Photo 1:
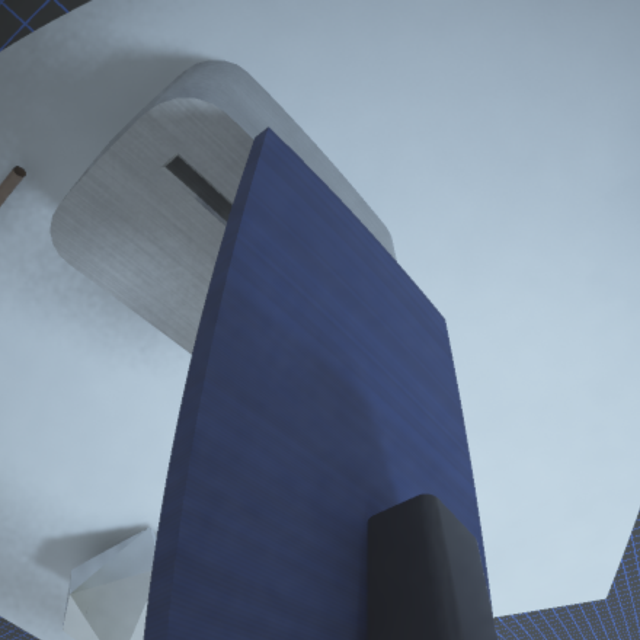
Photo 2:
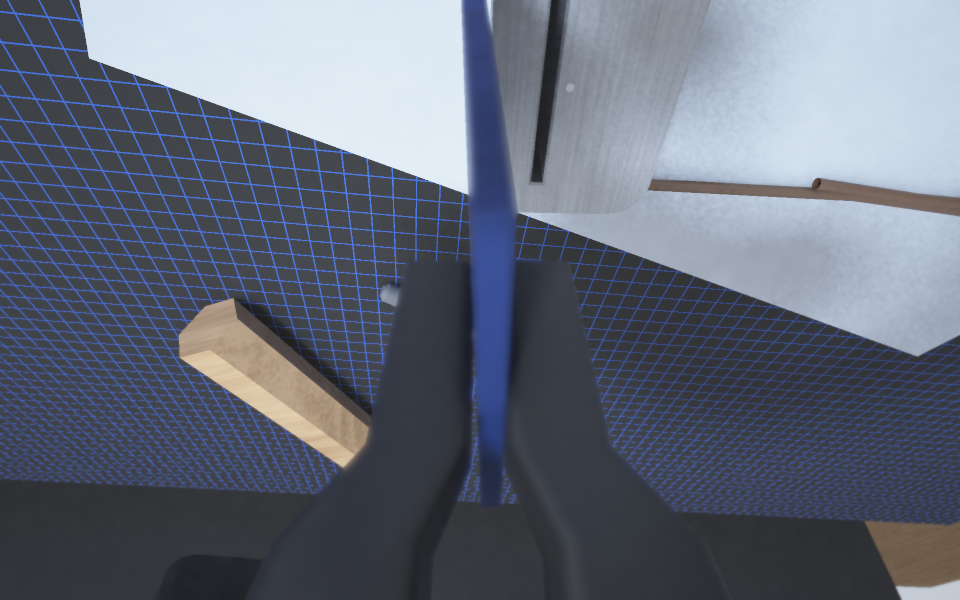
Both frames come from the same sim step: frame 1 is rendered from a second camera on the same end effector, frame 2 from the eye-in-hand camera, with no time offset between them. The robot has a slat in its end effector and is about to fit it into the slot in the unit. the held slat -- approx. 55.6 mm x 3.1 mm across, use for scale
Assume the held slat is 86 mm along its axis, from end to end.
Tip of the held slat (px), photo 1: [362, 233]
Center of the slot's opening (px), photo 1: [269, 252]
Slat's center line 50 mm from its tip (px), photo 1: [373, 435]
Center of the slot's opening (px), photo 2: [548, 86]
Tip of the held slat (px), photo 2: [470, 73]
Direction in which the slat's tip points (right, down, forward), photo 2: [-0.04, -0.74, 0.67]
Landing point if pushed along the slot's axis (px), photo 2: [471, 62]
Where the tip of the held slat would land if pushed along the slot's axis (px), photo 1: [360, 220]

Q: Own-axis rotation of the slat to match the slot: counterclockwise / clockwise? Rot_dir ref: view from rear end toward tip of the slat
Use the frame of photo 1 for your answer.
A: Clockwise

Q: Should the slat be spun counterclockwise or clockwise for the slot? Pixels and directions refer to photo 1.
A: Clockwise

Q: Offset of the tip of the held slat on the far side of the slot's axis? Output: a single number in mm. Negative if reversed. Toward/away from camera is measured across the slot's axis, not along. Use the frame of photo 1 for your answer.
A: -7

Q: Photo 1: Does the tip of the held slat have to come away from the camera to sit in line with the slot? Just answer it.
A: Yes

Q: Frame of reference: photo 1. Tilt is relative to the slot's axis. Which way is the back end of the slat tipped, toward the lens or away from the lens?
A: Away from the lens

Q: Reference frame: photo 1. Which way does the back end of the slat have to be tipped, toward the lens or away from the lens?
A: Toward the lens

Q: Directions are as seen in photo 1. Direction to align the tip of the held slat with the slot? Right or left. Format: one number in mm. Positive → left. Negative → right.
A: 18

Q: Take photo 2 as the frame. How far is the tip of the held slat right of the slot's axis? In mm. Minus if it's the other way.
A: -18

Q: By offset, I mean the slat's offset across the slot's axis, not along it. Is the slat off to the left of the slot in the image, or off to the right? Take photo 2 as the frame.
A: It's off to the left.
